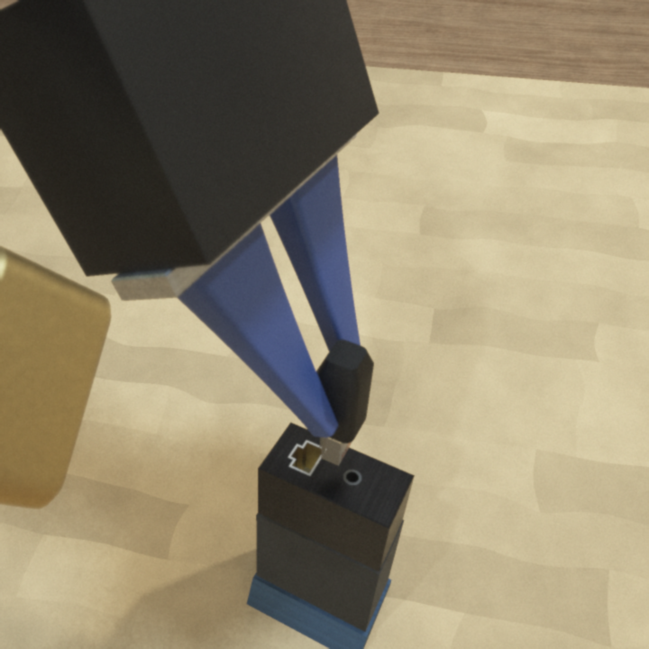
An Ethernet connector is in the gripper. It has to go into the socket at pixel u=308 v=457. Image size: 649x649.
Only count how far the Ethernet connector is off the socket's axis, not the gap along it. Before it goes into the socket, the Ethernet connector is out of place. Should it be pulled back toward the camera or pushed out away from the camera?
Pushed out
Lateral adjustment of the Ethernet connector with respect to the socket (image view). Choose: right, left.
Left
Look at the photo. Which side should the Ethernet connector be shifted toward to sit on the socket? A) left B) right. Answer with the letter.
A
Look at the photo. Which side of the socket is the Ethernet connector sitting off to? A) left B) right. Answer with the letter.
B
